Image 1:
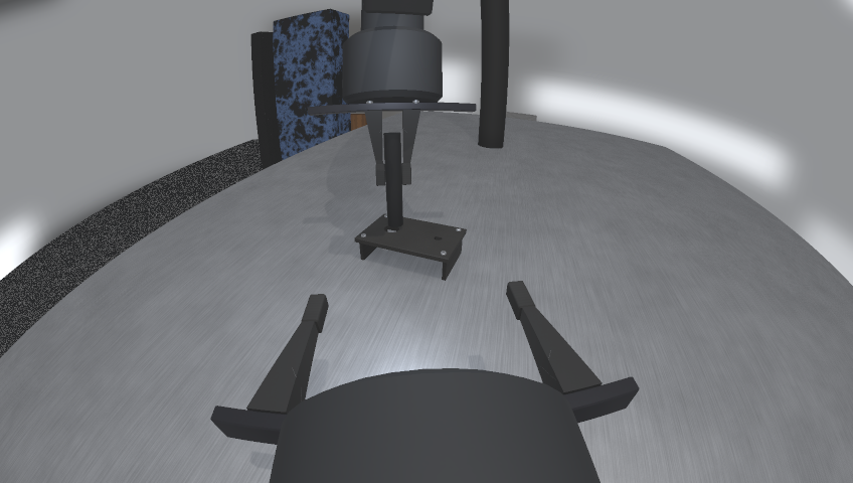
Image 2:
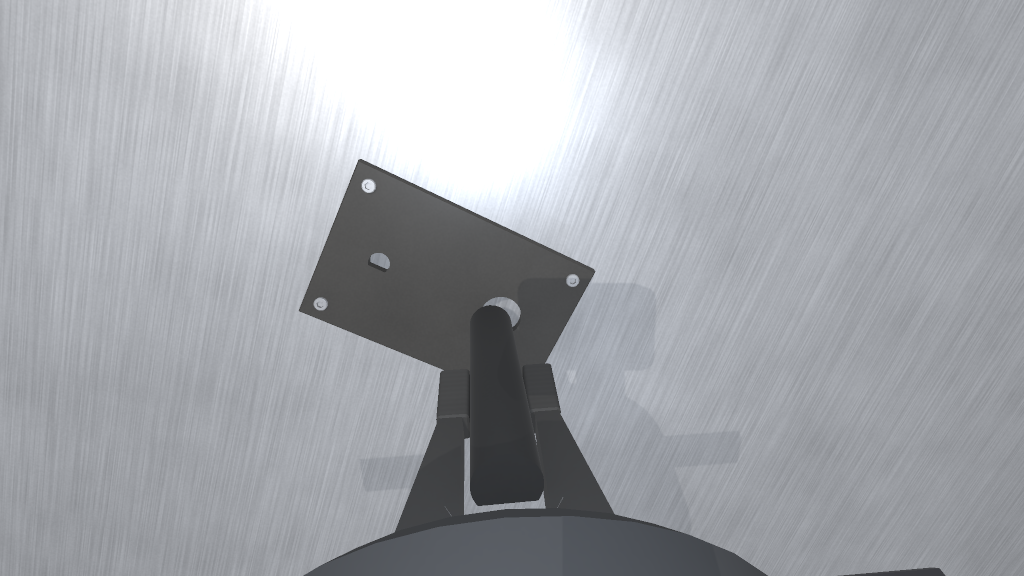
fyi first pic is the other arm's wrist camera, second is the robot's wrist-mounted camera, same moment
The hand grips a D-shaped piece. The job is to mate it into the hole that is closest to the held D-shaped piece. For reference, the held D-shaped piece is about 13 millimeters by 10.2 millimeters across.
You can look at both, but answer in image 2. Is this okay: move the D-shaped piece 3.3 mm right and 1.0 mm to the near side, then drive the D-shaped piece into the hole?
Not yet. Turn the D-shaped piece 29° clockwise, as seen from its tail end. Then make that move, and push it straight in.
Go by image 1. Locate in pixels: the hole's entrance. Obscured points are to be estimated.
(391, 228)
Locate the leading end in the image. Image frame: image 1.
(395, 223)
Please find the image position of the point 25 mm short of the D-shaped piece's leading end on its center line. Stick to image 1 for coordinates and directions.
(394, 195)
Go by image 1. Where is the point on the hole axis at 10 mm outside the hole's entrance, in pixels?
(391, 217)
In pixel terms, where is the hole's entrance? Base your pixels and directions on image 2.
(500, 316)
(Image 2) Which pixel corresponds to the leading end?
(490, 324)
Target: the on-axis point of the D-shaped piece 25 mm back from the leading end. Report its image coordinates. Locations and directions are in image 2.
(494, 359)
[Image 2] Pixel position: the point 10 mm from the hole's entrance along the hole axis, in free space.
(501, 328)
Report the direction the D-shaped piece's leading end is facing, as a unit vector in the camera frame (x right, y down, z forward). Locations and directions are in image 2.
[-0.08, -0.30, 0.95]
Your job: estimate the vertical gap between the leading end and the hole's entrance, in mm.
3.8
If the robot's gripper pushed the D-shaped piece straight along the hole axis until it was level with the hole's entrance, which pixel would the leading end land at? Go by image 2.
(490, 320)
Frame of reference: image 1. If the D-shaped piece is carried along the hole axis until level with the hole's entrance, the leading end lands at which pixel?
(395, 227)
